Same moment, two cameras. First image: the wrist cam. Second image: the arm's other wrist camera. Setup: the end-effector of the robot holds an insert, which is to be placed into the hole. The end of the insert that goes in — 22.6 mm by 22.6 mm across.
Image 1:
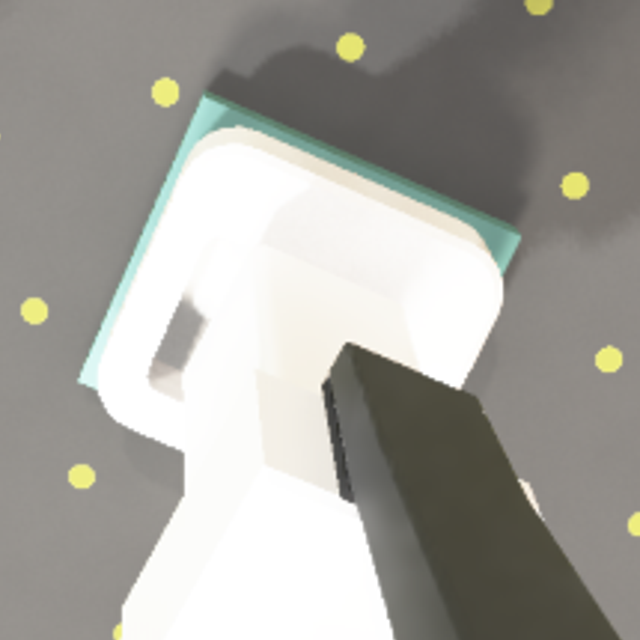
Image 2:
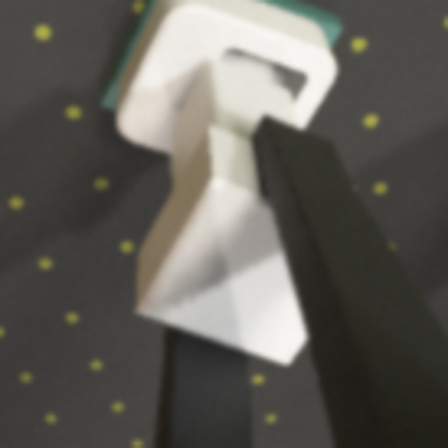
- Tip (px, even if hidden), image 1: (293, 343)
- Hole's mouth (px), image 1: (255, 343)
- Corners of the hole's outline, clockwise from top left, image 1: (210, 230), (373, 300), (299, 453), (139, 385)
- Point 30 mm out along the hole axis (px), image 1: (254, 419)
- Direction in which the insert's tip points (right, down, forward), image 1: [-0.02, -0.42, 0.91]
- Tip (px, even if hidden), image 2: (231, 112)
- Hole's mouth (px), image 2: (249, 97)
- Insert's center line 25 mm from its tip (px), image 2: (238, 163)
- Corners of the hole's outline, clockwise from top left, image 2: (226, 43), (313, 74), (270, 145), (186, 119)
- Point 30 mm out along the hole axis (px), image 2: (266, 175)
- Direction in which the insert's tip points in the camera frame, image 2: [-0.02, -0.42, 0.91]
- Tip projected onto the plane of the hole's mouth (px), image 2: (229, 102)
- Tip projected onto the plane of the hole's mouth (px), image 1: (292, 334)
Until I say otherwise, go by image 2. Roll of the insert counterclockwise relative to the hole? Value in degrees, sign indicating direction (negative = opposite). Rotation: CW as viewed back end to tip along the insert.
-2
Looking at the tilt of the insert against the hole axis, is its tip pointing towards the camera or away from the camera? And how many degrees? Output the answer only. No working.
10 degrees away
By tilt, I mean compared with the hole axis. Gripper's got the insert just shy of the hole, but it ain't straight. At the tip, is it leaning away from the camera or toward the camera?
Away
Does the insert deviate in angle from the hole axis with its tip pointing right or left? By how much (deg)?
1 degree right
